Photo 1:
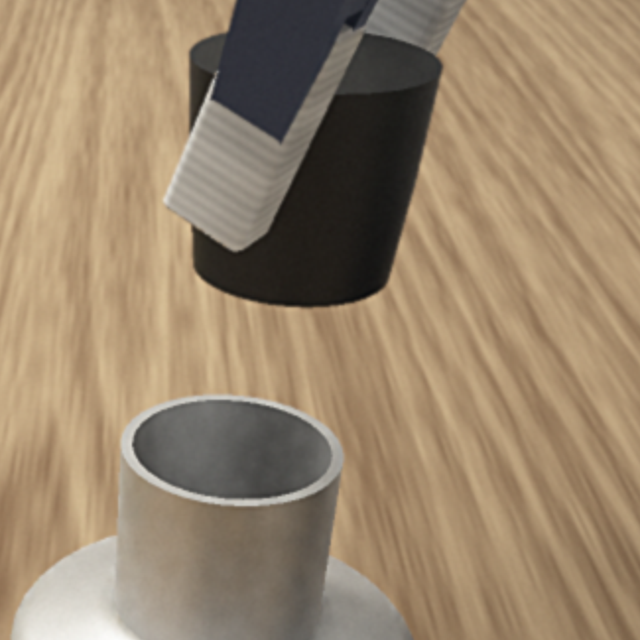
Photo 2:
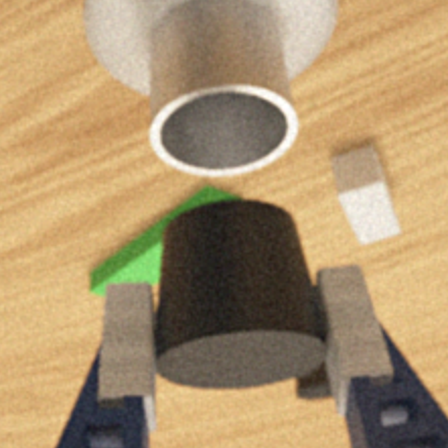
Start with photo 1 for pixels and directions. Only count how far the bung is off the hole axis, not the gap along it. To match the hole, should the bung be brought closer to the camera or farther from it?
Farther
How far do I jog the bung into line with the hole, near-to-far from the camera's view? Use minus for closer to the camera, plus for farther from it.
+1 mm
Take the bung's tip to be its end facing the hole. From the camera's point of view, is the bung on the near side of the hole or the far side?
The near side.
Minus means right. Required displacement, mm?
5 mm
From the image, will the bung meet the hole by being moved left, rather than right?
Yes
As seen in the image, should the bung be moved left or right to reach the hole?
Left
